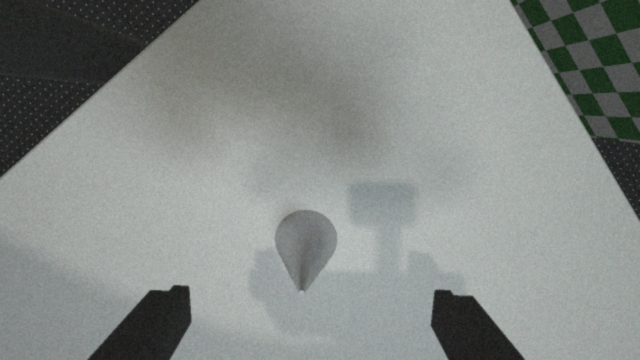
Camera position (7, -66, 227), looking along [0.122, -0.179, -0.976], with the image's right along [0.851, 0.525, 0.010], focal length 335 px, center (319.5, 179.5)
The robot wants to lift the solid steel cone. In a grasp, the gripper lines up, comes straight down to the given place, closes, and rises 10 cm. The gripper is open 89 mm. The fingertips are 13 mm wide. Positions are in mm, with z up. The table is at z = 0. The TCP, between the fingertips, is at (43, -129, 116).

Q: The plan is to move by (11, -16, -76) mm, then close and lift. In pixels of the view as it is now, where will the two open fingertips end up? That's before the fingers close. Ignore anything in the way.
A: (241, 259) and (388, 261)

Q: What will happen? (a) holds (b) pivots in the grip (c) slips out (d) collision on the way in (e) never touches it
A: a
